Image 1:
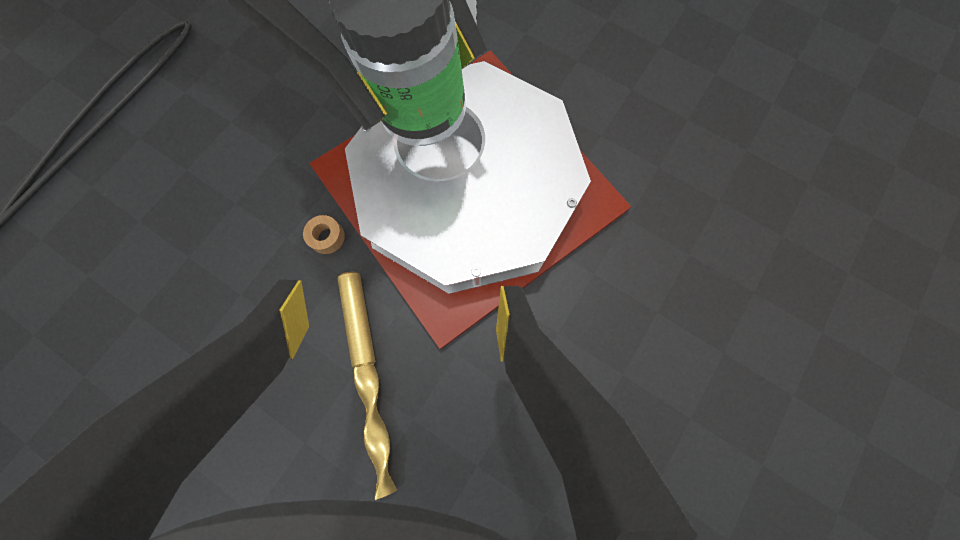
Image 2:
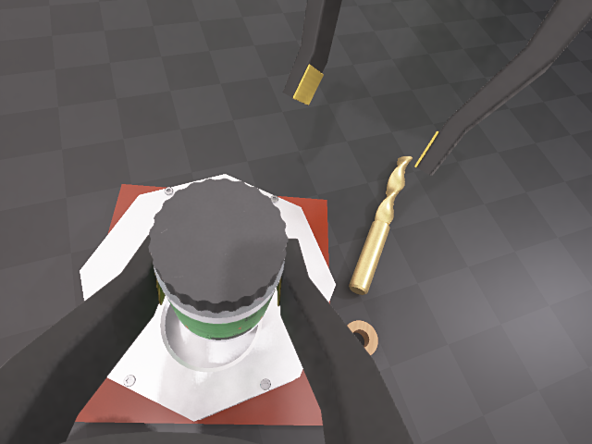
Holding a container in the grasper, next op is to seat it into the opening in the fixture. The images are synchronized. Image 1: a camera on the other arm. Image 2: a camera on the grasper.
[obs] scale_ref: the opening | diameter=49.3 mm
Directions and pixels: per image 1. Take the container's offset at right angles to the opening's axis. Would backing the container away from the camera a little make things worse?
No
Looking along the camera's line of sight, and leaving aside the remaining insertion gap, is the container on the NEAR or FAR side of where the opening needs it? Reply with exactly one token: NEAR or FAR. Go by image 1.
NEAR
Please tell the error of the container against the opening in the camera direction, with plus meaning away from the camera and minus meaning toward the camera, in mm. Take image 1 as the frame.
-5.7 mm
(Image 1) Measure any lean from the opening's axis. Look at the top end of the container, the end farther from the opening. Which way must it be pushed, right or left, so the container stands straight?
Right
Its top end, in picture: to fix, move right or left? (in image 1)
right
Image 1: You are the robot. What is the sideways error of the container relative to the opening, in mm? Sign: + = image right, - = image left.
-5.1 mm
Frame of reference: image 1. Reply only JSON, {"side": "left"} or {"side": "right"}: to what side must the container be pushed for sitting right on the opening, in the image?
{"side": "right"}
